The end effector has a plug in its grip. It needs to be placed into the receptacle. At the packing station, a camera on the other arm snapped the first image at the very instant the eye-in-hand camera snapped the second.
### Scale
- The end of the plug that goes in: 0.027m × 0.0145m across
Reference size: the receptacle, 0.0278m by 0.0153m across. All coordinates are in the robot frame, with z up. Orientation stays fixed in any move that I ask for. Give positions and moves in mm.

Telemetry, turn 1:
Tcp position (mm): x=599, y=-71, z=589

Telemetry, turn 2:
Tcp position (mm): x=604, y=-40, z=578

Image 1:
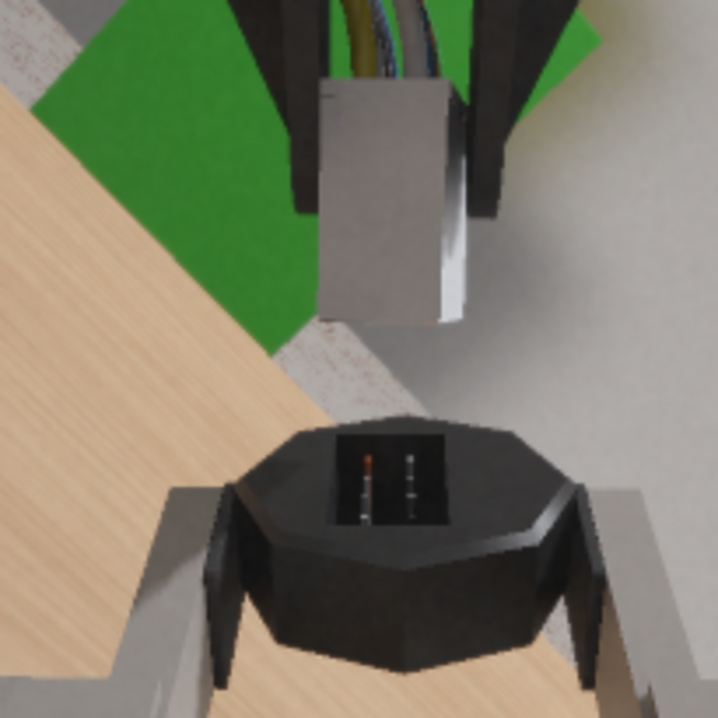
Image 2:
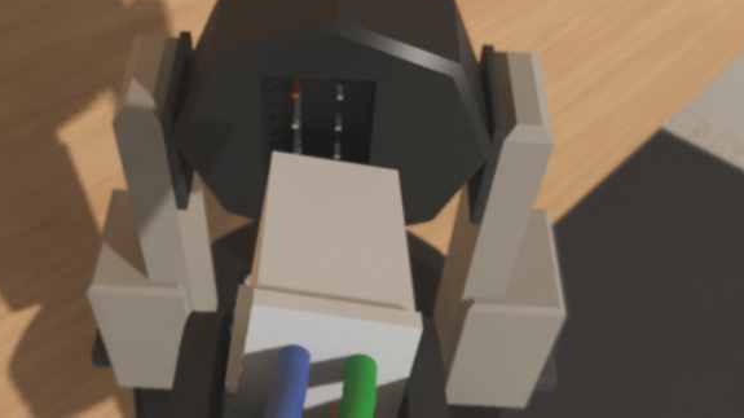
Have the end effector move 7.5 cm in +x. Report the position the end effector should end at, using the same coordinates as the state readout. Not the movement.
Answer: x=679, y=-40, z=578
